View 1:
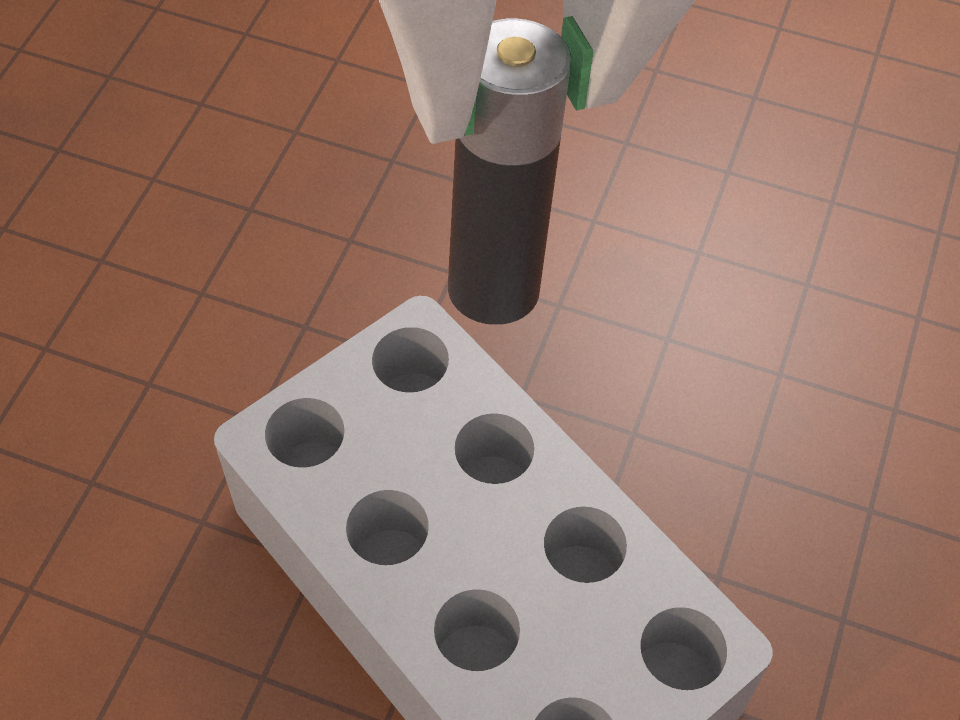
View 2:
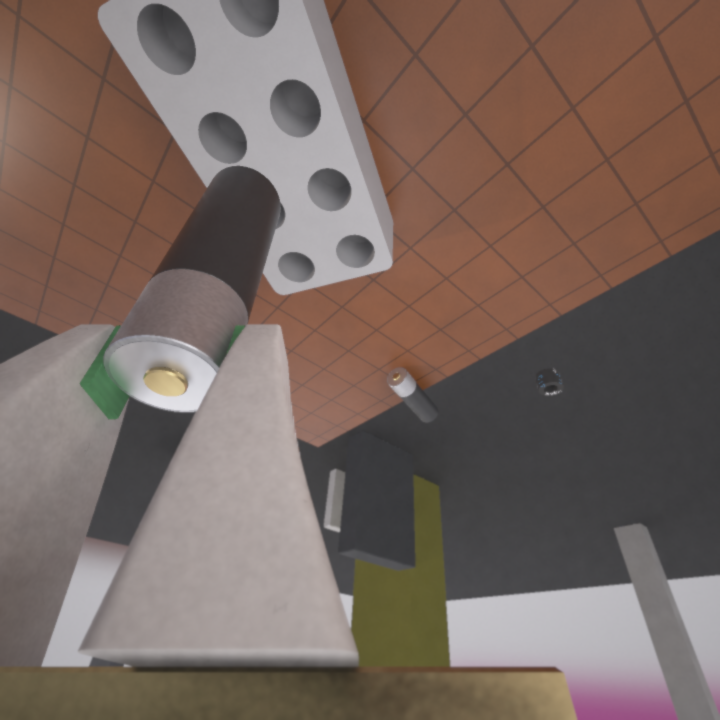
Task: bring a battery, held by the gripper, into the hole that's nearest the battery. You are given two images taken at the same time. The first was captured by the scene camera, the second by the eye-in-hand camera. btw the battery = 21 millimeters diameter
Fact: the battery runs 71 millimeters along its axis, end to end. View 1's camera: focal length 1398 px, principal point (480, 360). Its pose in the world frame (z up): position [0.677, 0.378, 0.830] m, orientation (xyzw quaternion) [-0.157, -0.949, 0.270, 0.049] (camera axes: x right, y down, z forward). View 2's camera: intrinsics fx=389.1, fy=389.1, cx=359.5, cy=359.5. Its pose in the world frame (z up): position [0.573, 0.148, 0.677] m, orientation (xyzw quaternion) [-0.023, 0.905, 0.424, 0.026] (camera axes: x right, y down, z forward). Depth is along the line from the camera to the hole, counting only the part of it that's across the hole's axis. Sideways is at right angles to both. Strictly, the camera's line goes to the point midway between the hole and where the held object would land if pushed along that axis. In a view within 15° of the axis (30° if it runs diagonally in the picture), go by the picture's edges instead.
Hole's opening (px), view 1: (494, 448)
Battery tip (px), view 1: (493, 289)
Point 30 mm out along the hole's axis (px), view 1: (496, 392)
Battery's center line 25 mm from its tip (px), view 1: (500, 215)
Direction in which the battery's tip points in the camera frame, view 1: [-0.05, 0.59, 0.81]
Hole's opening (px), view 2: (295, 109)
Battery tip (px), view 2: (245, 201)
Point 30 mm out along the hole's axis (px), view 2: (281, 138)
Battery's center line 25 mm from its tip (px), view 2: (226, 245)
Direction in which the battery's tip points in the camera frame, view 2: [0.00, -0.73, 0.68]
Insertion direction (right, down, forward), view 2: [0.07, -0.77, 0.64]
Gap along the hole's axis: 77.6 mm
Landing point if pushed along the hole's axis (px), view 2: (291, 109)
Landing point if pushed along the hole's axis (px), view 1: (488, 450)
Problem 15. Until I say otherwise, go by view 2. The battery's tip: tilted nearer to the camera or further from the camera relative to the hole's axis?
Further
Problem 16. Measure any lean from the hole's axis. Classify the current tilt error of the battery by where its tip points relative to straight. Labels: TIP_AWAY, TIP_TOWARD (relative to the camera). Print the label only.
TIP_AWAY
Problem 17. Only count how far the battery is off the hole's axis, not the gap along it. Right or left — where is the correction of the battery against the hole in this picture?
Right
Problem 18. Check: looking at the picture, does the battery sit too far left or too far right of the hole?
Too far left
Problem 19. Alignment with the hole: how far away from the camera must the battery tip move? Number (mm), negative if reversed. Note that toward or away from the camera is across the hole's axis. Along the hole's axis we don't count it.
-1.0
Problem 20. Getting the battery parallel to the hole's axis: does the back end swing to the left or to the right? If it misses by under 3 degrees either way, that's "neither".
neither
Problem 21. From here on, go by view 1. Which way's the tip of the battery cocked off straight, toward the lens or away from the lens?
Toward
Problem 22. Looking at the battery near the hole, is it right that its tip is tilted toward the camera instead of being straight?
Yes
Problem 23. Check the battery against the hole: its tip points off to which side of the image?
Left
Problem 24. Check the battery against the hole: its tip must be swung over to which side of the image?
Right
